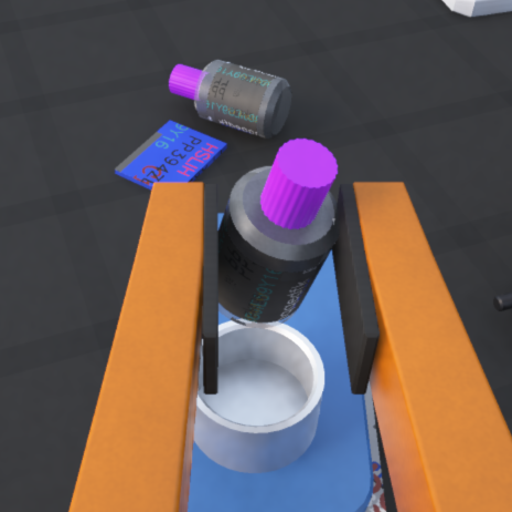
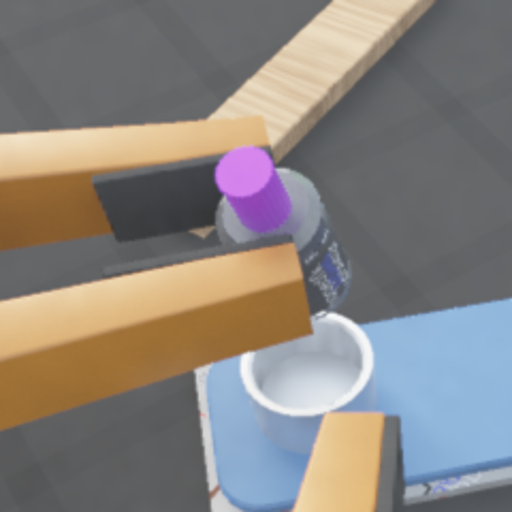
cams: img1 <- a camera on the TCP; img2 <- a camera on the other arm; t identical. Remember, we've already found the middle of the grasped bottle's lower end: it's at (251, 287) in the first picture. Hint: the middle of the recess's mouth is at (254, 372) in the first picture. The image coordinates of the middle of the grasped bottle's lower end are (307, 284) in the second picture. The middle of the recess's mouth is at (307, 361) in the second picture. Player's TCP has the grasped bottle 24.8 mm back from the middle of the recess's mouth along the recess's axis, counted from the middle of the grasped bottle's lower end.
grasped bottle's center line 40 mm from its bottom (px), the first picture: (305, 168)
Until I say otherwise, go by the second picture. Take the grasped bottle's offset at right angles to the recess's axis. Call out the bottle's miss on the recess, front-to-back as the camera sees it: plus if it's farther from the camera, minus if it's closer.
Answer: +1 mm
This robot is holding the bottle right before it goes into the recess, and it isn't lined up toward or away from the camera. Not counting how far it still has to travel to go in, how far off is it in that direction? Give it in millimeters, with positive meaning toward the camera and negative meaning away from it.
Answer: -1 mm
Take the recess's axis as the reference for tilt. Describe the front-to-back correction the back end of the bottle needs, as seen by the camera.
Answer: Leaning away from the camera
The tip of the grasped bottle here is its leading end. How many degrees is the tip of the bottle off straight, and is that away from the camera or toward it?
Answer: 11°, away from the camera
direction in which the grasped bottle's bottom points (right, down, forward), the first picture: [-0.19, 0.54, 0.82]
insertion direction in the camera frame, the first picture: [0.00, 0.70, 0.72]
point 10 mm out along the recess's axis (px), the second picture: (301, 335)
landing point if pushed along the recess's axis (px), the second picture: (320, 353)
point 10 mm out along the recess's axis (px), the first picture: (256, 345)
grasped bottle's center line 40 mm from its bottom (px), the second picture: (246, 176)
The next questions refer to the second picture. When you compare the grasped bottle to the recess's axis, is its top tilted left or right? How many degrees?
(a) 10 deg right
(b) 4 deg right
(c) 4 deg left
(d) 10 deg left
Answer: d
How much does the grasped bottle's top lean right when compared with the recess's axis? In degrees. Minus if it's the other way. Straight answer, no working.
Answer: -10
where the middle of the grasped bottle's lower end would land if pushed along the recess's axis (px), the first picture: (248, 358)
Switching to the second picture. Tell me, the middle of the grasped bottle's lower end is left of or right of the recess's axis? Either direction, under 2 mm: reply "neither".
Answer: right
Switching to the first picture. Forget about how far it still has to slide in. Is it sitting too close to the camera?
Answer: No
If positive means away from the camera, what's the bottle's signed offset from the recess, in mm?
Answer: +4 mm
